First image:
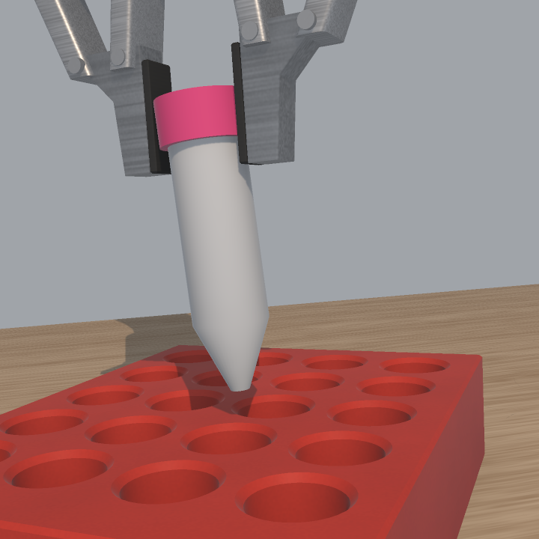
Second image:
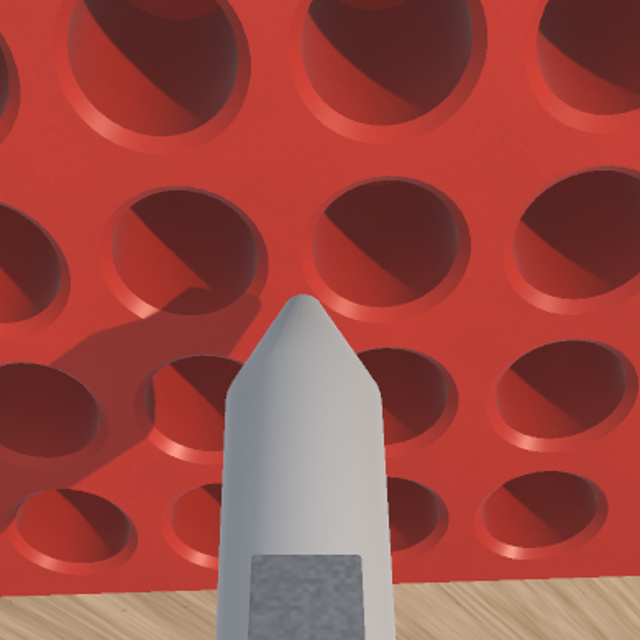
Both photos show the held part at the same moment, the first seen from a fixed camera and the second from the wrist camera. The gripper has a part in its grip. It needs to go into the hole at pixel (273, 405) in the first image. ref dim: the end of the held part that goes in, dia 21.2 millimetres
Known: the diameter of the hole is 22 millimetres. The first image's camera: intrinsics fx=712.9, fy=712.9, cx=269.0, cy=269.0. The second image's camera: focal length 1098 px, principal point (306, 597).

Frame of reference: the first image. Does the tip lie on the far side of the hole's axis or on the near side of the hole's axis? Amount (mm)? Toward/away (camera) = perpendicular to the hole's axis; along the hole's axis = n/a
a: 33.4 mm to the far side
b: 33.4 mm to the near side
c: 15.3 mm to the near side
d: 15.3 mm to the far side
c
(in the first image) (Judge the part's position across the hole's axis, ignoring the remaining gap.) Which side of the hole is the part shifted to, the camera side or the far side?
The camera side, 15.3 mm.
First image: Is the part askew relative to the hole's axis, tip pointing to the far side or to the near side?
Near side
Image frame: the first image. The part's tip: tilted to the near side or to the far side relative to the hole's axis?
Near side
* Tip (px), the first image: (240, 388)
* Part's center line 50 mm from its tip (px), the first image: (215, 209)
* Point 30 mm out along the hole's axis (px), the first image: (268, 306)
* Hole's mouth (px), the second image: (184, 262)
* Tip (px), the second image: (302, 308)
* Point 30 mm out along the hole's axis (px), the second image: (169, 398)
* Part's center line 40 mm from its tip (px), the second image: (304, 530)
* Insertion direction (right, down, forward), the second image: [0.00, -0.79, 0.61]
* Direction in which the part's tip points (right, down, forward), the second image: [-0.01, -0.84, 0.54]
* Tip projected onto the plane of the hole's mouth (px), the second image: (302, 268)
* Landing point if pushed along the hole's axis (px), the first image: (242, 422)
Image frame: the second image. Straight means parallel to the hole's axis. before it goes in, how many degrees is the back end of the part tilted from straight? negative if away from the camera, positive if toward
-5°
